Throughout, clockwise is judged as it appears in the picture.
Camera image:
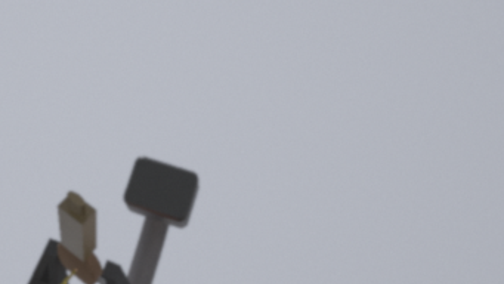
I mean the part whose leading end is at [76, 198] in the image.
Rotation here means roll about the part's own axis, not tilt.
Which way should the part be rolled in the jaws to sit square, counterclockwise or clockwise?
Counterclockwise
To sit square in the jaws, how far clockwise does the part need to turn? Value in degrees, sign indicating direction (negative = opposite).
-18
